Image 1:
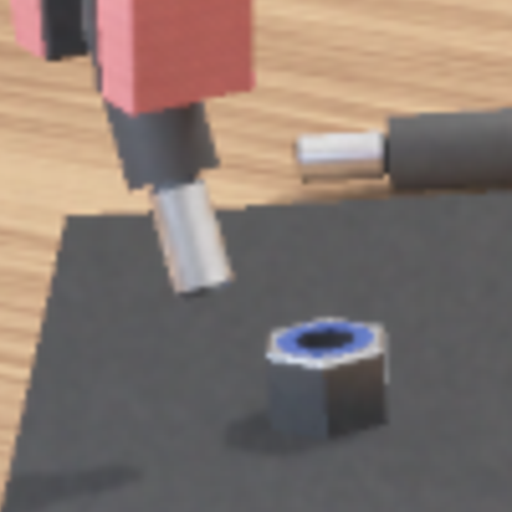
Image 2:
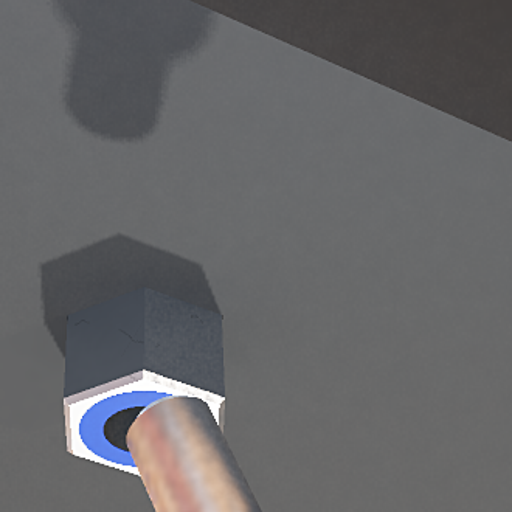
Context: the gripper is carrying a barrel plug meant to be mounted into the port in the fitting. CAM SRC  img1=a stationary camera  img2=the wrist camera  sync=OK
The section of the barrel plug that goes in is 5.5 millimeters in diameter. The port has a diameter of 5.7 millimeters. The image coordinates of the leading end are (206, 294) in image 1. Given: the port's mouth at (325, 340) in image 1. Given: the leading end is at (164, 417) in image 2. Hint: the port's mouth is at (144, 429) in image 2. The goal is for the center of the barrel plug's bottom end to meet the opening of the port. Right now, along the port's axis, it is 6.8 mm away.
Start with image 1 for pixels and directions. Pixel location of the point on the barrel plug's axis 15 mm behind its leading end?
(162, 137)

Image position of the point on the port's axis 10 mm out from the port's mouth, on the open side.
(318, 238)

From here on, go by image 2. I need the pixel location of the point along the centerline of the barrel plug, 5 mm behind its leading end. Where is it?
(194, 481)

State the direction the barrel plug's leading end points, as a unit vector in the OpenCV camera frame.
[-0.35, -0.61, 0.71]

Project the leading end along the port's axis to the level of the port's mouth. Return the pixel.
(163, 328)

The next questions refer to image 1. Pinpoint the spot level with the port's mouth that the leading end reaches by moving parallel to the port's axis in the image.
(211, 362)

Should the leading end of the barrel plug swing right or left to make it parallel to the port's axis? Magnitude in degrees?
Left, 11 deg

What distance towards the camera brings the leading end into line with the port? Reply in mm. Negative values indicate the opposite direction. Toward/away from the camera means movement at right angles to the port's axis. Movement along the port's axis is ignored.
-3.7

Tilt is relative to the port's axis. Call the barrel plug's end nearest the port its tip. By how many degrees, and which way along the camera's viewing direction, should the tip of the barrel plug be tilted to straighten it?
18° away from the camera

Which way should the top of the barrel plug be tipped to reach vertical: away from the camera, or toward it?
toward

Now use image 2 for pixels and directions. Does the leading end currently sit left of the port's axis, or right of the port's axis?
Right

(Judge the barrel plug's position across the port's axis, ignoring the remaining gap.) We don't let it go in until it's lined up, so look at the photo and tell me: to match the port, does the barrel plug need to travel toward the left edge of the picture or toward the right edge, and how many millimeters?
Toward the left edge, 1.3 mm

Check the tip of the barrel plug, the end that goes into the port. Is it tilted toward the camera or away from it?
Away from it

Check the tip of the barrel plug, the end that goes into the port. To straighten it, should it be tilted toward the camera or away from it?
Toward the camera
